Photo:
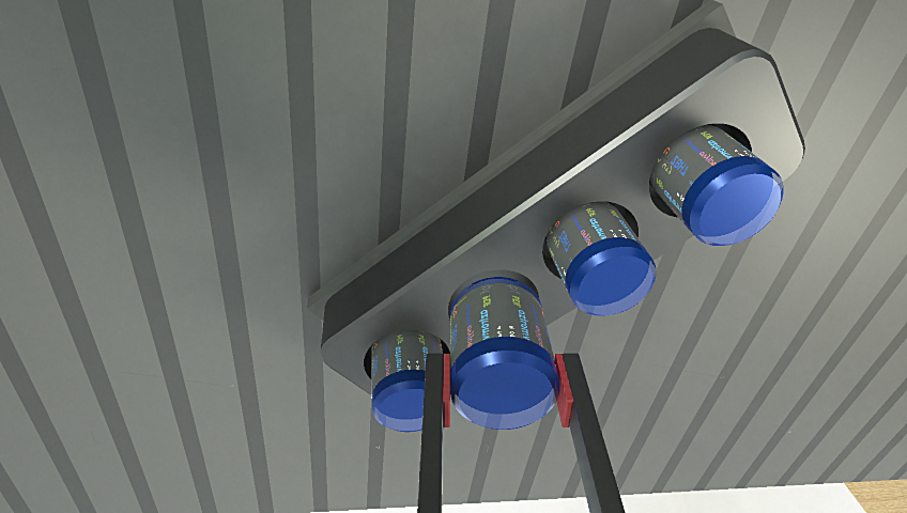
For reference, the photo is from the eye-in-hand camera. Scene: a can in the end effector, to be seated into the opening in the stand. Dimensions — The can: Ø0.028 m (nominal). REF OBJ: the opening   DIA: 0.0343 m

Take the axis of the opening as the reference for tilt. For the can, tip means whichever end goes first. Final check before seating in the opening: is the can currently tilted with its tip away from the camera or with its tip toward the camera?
It is tilted with its tip 6° away from the camera.
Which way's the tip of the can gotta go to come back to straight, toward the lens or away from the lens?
Toward
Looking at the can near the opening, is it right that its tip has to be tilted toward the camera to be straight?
Yes
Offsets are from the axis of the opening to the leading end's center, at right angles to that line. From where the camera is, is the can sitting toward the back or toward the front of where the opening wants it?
front
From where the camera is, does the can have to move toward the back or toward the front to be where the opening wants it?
back
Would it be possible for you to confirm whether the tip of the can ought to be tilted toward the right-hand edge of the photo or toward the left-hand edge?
It ought to be tilted toward the left-hand edge.
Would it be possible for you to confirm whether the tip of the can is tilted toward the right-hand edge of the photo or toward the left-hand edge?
It is tilted toward the right-hand edge.
